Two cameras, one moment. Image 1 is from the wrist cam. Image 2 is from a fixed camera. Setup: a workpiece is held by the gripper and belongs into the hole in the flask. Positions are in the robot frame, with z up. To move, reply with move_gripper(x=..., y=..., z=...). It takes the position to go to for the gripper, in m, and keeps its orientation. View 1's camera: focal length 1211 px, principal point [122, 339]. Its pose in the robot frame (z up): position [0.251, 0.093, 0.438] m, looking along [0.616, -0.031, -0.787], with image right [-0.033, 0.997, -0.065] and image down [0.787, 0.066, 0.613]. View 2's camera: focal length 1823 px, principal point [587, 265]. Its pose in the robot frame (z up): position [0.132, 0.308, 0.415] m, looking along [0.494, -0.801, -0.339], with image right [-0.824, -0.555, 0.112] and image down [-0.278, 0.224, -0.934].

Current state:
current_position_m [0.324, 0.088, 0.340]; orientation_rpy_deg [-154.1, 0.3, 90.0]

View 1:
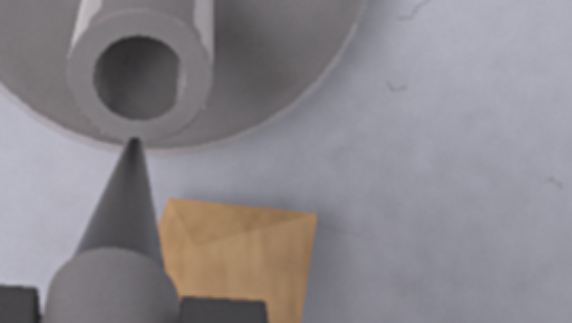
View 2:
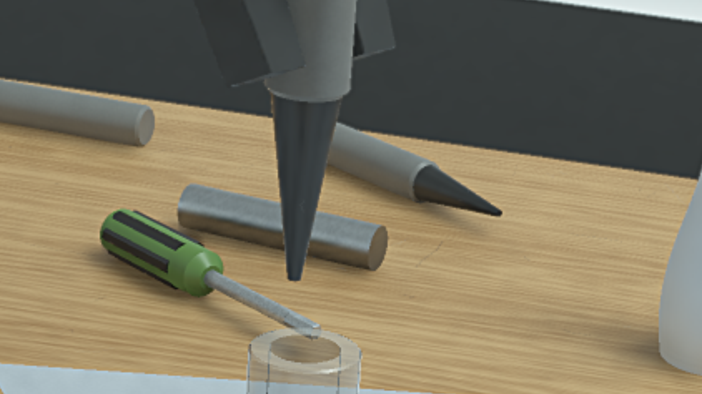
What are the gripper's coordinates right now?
[0.324, 0.088, 0.340]
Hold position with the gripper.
move_gripper(x=0.324, y=0.088, z=0.340)
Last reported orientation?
[-154.1, 0.3, 90.0]
